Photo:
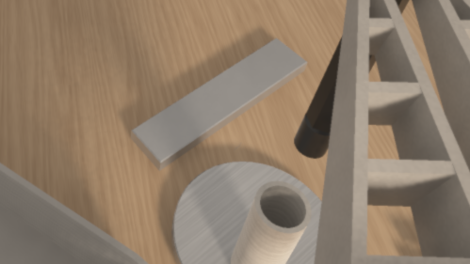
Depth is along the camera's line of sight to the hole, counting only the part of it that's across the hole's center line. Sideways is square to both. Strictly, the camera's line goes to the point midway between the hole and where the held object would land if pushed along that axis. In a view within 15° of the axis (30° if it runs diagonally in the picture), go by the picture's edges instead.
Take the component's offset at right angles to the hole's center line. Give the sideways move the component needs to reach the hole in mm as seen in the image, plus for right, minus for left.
+0.6 mm

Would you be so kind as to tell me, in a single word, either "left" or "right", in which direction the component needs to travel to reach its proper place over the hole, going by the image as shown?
right

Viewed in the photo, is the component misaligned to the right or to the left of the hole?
Left

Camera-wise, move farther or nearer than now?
Nearer

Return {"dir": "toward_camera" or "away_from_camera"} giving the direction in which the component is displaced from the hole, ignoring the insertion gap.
{"dir": "away_from_camera"}

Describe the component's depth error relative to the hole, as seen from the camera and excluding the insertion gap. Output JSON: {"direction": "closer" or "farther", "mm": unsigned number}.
{"direction": "farther", "mm": 1.4}
